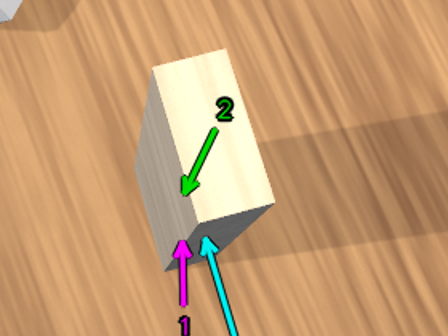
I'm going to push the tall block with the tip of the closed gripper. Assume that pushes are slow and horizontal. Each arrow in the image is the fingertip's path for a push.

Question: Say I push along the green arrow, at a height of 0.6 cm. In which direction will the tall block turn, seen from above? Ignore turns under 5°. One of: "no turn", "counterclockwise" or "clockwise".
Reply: counterclockwise
